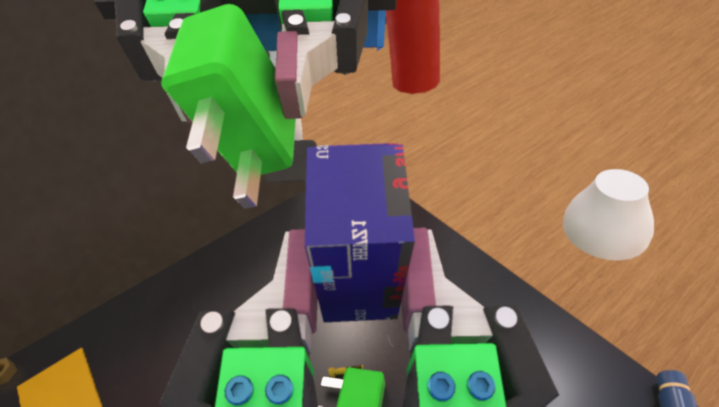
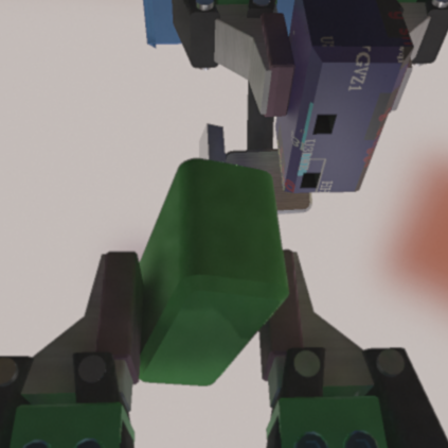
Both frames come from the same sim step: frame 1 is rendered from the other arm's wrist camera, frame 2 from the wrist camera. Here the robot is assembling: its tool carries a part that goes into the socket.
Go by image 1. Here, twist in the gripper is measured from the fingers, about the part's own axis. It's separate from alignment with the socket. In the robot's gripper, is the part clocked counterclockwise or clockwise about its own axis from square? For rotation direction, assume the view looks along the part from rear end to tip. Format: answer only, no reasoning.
clockwise
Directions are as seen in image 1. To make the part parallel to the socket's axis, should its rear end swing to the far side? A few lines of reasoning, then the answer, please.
Tip at x=224, y=180
30 mm back along its center line: x=238, y=103
If it were straight, that would be at x=235, y=99
The difference has a component of 3.6 px to the far side
At about 2.33 px/mm, that's 3.6 / 2.33 = 1.5 mm
Its rear end leans asin(1.5 / 30) = 3° that way, so its tip points to the near side
So: no
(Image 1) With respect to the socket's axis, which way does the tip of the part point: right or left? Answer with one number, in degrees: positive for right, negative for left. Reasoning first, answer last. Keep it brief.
Tip at x=224, y=180
30 mm back along its center line: x=238, y=103
If it were straight, that would be at x=235, y=99
The difference has a component of 2.4 px right
At about 3.39 px/mm, that's 2.4 / 3.39 = 0.7 mm
Its rear end leans asin(0.7 / 30) = 1° that way, so its tip points left
So: -1
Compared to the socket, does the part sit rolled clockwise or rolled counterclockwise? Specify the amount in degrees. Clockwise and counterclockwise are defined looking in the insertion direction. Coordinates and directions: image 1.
clockwise, 17°
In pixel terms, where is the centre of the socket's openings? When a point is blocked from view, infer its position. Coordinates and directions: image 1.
x=337, y=184
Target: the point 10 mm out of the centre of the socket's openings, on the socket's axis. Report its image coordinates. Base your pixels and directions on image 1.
x=337, y=155
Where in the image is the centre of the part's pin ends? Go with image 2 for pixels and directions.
x=197, y=163
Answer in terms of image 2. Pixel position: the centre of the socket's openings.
x=316, y=154
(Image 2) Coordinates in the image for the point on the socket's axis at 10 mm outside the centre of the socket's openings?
x=322, y=185
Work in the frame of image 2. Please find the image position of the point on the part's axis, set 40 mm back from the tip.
x=201, y=310
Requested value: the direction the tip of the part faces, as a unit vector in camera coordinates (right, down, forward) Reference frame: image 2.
[-0.06, -0.77, 0.64]
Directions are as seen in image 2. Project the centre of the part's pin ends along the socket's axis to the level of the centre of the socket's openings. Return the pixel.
x=197, y=155
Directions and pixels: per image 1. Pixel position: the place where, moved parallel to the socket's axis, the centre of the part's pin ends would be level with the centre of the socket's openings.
x=223, y=189
